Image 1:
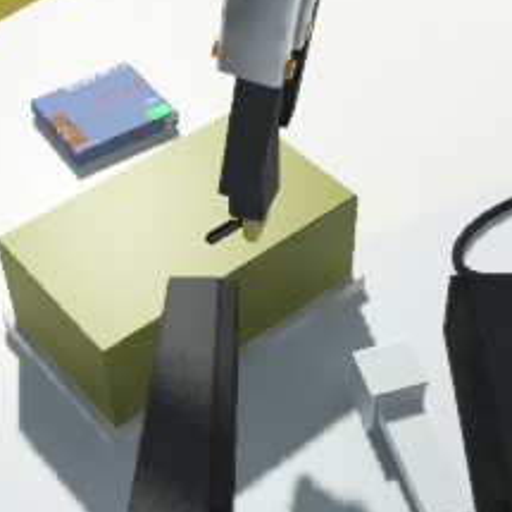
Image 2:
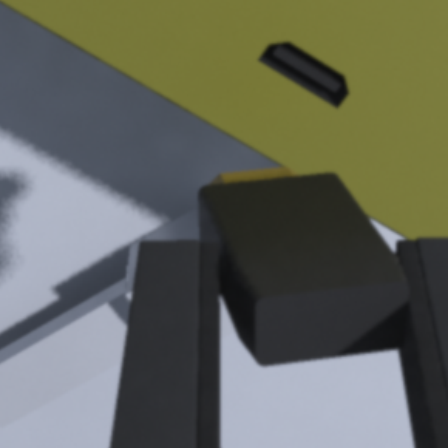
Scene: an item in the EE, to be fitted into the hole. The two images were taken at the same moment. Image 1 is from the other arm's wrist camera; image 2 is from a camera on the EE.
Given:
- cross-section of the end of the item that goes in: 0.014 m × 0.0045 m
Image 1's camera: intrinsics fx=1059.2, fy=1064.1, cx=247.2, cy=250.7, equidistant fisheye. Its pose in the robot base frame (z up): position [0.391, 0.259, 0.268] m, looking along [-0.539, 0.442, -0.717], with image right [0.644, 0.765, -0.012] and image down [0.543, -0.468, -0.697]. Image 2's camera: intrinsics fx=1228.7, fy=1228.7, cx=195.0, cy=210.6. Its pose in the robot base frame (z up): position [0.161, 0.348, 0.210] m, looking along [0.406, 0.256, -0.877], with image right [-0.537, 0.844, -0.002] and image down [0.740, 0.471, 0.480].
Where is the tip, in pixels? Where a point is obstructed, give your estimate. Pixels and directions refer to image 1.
(255, 229)

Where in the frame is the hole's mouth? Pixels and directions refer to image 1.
(224, 230)

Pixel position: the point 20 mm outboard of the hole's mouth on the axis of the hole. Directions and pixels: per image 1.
(222, 180)

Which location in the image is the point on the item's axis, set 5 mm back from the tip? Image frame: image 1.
(255, 214)

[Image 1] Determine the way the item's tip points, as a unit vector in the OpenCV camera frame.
[0.01, 0.82, 0.57]

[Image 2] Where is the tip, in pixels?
(253, 183)

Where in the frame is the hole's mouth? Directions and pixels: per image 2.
(307, 71)

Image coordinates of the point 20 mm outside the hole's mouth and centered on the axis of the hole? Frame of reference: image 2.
(319, 129)

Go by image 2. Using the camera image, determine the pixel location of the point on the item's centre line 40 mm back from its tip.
(332, 323)

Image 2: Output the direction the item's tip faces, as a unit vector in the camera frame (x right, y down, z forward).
[-0.18, -0.42, 0.89]

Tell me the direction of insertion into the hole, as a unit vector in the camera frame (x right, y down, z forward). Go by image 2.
[0.00, -0.48, 0.88]

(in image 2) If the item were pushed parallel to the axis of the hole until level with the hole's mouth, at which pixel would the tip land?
(250, 148)

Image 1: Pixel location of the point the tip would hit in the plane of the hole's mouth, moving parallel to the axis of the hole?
(255, 257)

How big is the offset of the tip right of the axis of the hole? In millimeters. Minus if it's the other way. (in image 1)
9.2

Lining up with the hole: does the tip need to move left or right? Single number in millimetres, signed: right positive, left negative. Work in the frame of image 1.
-9.2

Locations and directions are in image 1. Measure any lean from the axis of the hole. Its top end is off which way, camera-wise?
Away from the camera.

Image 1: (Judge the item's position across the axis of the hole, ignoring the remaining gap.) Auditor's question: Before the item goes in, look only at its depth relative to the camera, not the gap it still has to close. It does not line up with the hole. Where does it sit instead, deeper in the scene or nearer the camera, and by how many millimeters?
Nearer the camera, 11.6 mm

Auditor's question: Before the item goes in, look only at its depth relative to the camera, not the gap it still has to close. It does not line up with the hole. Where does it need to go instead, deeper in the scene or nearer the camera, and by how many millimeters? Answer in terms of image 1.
Deeper in the scene, 11.6 mm

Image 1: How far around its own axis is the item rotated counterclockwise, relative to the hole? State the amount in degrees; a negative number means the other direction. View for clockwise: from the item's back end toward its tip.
34

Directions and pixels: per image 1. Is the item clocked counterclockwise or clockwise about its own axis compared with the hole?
counterclockwise
